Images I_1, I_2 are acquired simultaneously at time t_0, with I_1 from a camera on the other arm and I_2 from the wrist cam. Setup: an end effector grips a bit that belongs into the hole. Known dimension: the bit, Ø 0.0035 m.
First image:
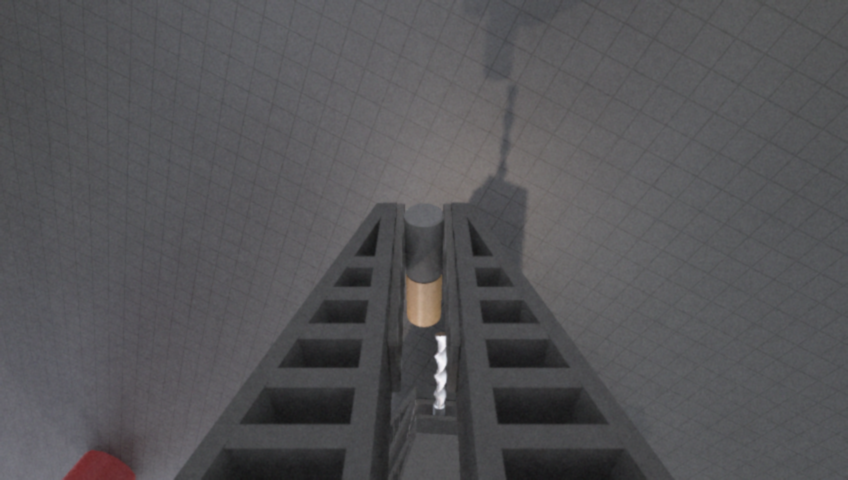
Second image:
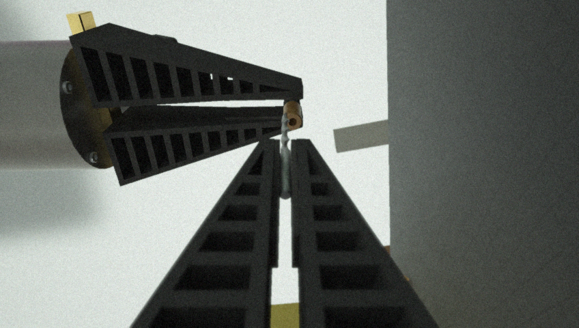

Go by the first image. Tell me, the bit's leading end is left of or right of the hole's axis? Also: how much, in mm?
right, 4.6 mm
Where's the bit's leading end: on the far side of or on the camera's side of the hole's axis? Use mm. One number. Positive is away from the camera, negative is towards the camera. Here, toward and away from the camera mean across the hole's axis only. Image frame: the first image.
-3.0
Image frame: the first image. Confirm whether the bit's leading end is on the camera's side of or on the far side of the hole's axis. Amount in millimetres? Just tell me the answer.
camera's side, 3.0 mm
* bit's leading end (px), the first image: (441, 334)
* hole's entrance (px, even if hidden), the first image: (424, 314)
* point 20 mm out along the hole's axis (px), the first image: (424, 363)
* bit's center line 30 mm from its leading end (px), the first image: (439, 401)
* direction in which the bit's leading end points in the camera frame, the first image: [0.00, -0.78, -0.63]
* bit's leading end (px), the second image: (285, 116)
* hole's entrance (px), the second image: (292, 122)
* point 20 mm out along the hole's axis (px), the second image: (293, 143)
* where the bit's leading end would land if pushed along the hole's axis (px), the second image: (285, 112)
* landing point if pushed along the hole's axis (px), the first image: (442, 324)
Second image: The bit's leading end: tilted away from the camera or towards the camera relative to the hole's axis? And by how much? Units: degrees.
0 degrees
